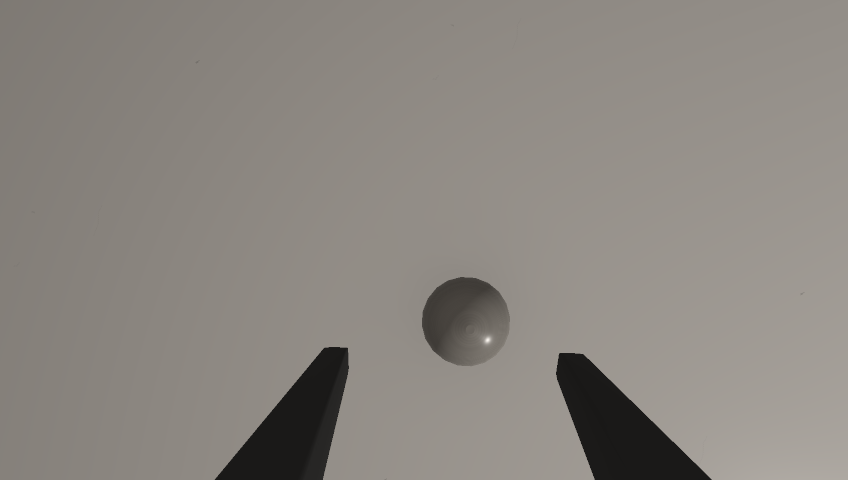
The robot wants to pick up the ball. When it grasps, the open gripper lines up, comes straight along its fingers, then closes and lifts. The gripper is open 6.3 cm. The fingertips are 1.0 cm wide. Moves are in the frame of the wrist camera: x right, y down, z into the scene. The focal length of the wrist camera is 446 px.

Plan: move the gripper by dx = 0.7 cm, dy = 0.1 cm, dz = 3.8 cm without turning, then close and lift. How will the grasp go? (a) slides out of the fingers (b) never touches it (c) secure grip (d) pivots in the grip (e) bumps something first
c

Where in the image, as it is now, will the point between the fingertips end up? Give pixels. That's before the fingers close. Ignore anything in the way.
[464, 337]

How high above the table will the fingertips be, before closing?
1.6 cm
